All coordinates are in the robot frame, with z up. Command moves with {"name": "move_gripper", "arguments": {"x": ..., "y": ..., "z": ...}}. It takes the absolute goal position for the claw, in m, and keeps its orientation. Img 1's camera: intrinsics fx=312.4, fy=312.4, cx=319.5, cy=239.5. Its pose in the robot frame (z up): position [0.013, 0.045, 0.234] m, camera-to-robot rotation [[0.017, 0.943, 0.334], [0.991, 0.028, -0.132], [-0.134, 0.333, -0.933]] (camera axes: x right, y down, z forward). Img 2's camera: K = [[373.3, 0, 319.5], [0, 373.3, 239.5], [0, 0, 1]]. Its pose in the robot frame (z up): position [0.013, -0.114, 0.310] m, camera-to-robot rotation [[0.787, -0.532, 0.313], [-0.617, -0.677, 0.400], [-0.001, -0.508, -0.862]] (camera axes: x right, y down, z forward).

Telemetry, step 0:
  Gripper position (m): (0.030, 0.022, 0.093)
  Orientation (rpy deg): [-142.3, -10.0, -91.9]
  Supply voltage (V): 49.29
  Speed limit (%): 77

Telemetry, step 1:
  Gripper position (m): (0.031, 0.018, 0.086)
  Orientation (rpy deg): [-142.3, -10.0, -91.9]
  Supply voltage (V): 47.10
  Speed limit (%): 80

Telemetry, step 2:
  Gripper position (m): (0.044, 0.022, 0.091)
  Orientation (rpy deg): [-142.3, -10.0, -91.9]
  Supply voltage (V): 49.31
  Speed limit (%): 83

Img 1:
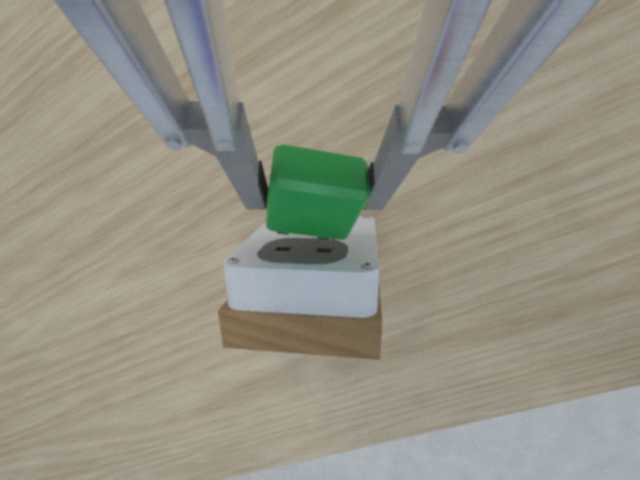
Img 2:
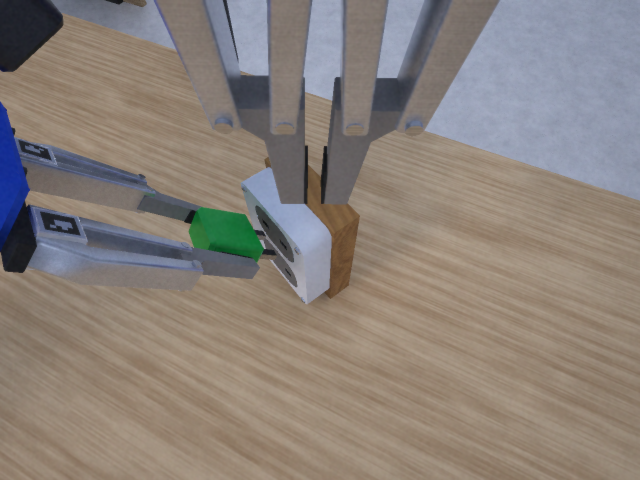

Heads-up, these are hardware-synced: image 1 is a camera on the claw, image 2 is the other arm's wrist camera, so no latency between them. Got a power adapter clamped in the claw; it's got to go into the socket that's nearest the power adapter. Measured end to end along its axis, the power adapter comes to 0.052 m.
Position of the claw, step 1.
(0.031, 0.018, 0.086)

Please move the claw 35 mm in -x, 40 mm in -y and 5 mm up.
{"name": "move_gripper", "arguments": {"x": 0.009, "y": -0.018, "z": 0.096}}
